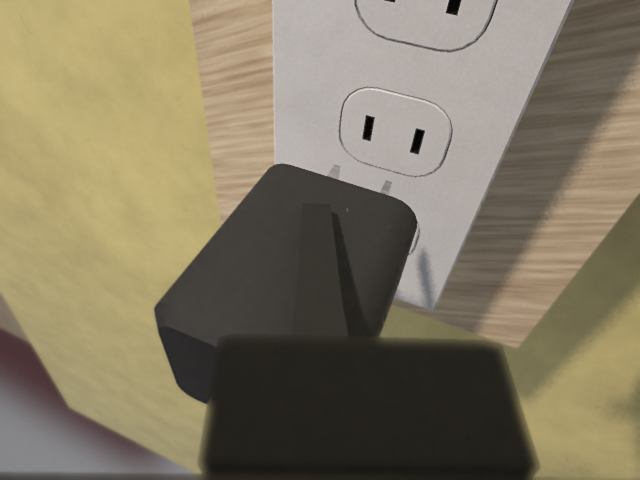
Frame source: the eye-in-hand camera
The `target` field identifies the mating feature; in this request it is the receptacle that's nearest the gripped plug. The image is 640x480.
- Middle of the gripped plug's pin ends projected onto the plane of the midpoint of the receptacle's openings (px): x=379, y=148
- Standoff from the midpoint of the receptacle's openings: 15.0 mm
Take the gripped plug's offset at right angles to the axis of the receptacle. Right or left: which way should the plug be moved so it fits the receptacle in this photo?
right
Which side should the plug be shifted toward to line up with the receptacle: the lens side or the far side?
the lens side
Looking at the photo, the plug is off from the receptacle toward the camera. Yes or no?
No
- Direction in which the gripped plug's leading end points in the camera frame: [0.38, -0.65, 0.66]
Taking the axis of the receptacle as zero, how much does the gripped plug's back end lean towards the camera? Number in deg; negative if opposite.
1
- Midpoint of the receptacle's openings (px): x=392, y=134
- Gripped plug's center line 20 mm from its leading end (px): x=331, y=237
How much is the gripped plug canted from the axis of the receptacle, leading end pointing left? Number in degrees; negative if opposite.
-1
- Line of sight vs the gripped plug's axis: 40°
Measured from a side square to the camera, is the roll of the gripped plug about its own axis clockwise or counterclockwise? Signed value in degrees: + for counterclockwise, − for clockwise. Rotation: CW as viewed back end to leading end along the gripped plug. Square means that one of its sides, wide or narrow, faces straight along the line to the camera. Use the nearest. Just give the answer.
15
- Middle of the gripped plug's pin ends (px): x=361, y=182
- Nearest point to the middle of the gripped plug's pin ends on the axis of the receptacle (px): x=375, y=168
